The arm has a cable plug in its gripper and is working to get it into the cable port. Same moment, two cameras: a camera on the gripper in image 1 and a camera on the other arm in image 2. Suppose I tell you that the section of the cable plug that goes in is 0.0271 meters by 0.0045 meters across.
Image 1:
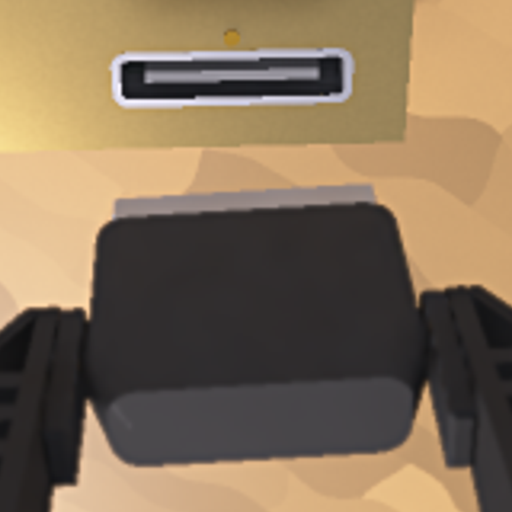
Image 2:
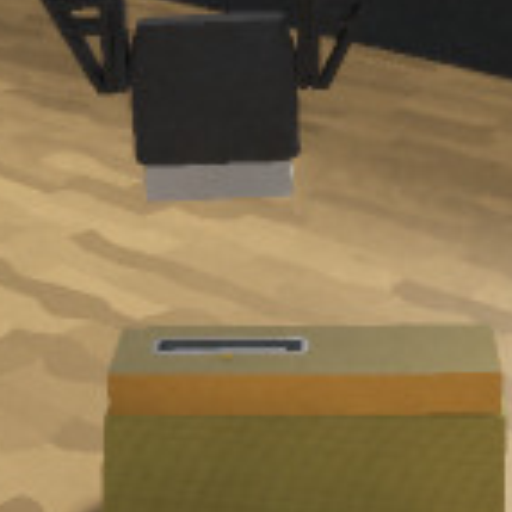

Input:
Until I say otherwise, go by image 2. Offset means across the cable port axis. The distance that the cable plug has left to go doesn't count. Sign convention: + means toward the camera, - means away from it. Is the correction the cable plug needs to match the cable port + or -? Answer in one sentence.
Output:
The correction is +.

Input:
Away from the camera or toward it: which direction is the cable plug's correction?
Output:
Toward the camera.

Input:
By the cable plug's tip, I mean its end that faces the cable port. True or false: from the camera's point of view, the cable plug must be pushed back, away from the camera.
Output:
False

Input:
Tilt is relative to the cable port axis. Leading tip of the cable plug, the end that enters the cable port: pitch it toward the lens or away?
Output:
Away

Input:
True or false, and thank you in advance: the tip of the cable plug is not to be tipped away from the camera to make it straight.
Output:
False

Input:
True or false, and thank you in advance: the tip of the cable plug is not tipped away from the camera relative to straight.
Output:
True

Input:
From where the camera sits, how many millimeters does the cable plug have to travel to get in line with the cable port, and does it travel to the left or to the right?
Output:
1 mm, to the right
